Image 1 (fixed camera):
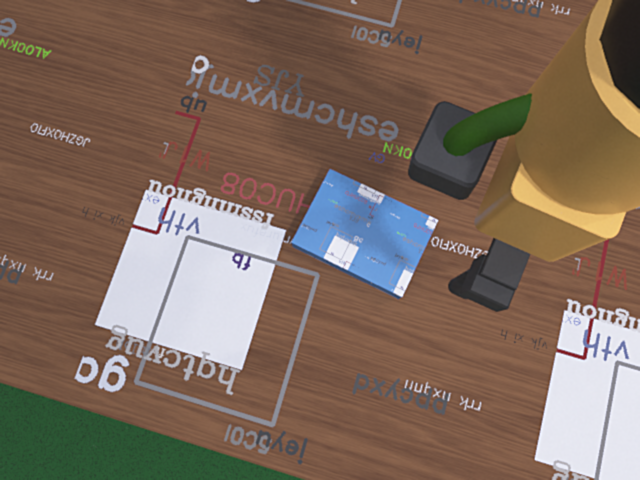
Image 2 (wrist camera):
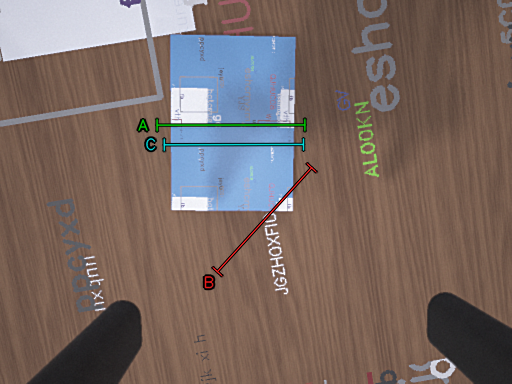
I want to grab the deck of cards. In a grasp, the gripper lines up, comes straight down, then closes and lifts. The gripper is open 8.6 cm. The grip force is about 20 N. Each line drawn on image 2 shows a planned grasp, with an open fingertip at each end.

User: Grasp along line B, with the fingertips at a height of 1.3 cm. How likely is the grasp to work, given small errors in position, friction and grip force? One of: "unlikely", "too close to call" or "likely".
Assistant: unlikely

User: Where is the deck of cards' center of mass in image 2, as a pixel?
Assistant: (233, 127)
